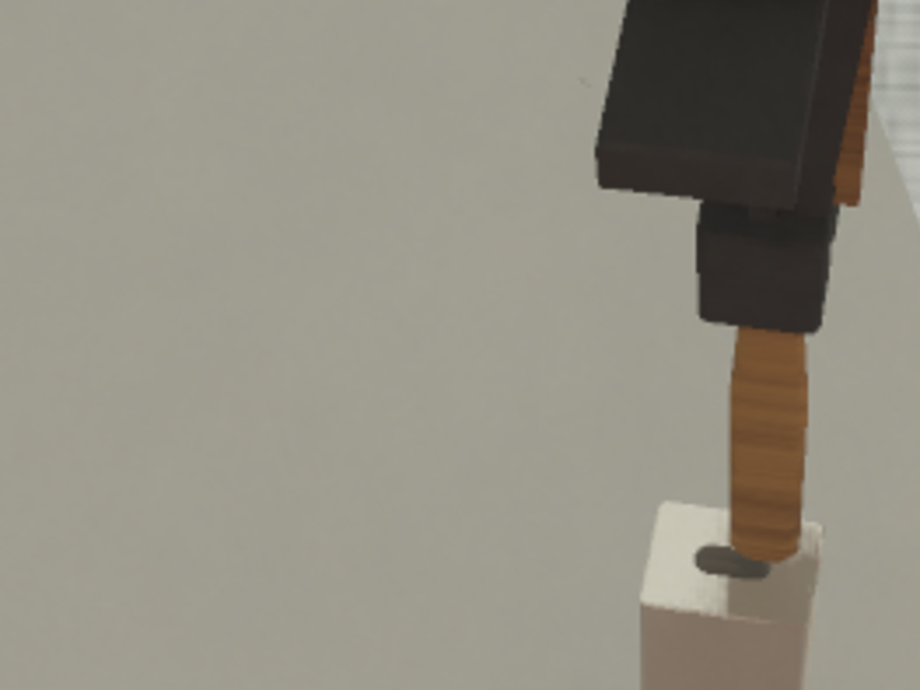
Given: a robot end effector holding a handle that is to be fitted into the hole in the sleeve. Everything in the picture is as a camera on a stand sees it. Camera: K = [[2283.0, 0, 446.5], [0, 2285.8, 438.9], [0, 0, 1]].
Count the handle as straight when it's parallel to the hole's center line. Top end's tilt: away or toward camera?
toward

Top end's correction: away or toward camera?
away

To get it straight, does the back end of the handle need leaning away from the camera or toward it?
Away from the camera

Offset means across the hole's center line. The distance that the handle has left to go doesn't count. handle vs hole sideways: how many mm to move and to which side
4 mm, left

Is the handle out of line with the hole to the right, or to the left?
right
